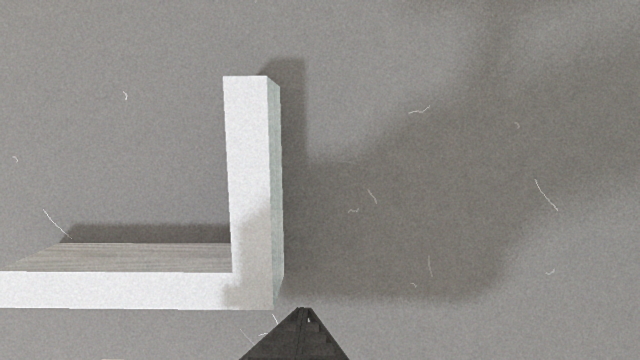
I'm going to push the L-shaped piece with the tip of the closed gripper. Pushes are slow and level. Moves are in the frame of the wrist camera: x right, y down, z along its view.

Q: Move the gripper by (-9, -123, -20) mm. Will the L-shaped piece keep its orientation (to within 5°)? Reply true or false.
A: true
